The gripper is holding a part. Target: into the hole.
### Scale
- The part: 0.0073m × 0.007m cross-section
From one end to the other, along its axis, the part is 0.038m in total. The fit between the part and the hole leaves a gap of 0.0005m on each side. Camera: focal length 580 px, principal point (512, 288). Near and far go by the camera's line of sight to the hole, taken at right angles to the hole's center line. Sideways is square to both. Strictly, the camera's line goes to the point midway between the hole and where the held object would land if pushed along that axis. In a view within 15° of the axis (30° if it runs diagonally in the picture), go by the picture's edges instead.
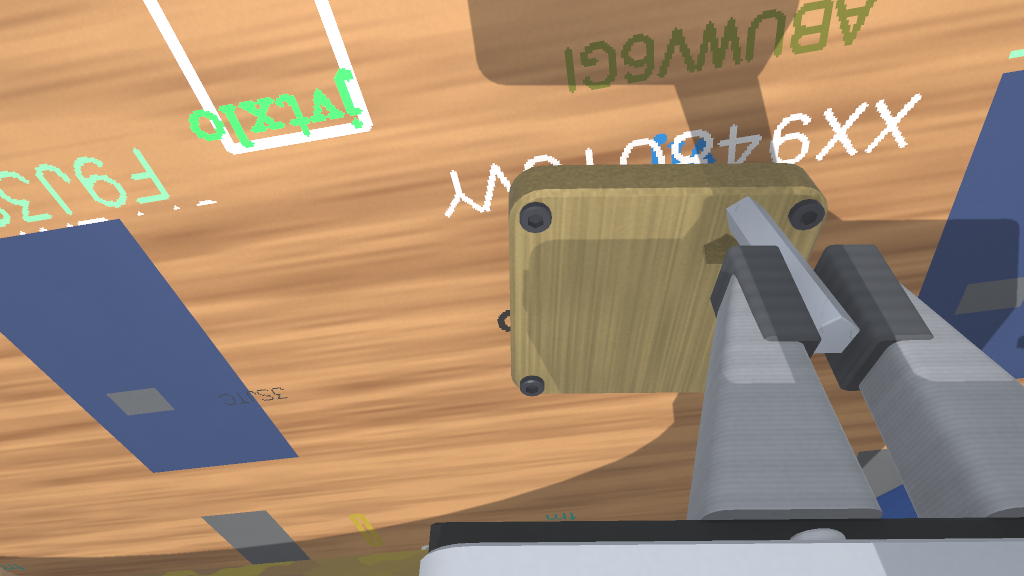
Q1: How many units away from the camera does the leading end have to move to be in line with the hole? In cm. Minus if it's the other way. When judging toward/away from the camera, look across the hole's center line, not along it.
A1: 1.12
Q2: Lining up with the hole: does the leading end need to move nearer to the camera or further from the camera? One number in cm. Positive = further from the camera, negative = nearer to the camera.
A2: 1.12
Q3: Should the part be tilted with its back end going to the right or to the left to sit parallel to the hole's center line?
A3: Left
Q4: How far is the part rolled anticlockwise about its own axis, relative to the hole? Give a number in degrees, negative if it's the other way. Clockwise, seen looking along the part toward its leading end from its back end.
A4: 0
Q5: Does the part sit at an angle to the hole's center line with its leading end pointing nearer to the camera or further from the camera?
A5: Further
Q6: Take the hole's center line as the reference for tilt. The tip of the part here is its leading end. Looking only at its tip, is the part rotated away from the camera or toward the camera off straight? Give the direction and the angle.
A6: Away from the camera, 5°
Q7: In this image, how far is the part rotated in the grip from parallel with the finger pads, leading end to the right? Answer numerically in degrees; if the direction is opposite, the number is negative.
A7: 0
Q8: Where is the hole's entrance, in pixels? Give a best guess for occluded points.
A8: (722, 251)
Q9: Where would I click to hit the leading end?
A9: (743, 213)
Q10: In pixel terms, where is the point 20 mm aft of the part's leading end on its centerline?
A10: (783, 269)
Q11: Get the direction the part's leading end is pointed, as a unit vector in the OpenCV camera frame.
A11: [-0.01, -0.57, 0.82]
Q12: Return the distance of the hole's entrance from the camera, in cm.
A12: 13.3 cm
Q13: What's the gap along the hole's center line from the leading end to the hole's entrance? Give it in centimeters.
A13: 0.46 cm
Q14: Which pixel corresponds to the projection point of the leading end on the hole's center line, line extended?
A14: (729, 265)
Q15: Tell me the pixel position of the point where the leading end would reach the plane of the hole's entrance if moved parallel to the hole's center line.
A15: (736, 200)
